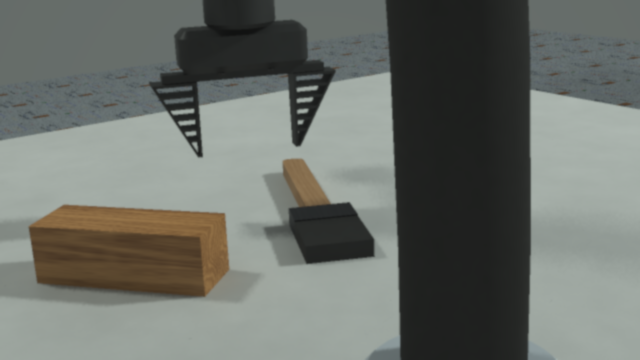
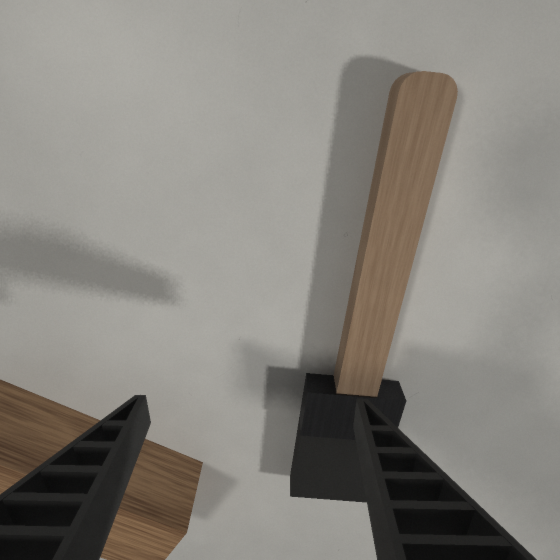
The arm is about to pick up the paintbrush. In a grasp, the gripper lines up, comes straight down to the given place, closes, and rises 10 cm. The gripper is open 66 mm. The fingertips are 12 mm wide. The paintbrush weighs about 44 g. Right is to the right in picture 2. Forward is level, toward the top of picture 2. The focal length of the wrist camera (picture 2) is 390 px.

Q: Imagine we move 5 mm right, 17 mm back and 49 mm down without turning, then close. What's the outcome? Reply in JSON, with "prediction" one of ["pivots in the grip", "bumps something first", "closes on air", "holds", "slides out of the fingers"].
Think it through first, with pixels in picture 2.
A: Open fingertips: [200, 357] and [346, 360]
Their height above the table: 2 mm
Way in: a finger hits the paintbrush at [348, 386].
Answer: {"prediction": "bumps something first"}
